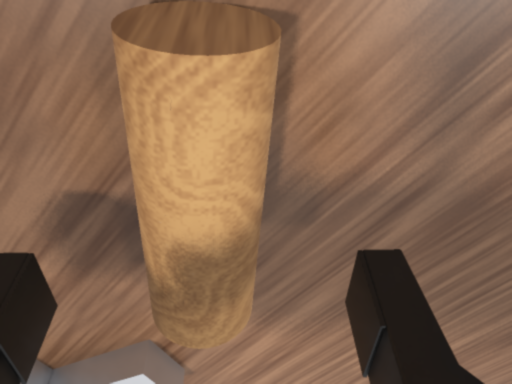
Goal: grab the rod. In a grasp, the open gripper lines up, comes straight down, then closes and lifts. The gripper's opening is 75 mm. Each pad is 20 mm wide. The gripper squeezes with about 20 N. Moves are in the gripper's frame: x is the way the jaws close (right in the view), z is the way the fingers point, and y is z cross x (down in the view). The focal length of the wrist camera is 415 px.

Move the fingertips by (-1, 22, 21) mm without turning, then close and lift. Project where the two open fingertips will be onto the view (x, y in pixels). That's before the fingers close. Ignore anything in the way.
(87, 273) and (322, 271)

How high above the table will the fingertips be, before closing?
7 mm

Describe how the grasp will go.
It's held firmly, and lifts cleanly.

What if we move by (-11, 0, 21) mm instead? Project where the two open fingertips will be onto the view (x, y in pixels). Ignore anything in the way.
(32, 221) and (296, 220)

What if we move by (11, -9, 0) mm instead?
(84, 255) and (402, 252)
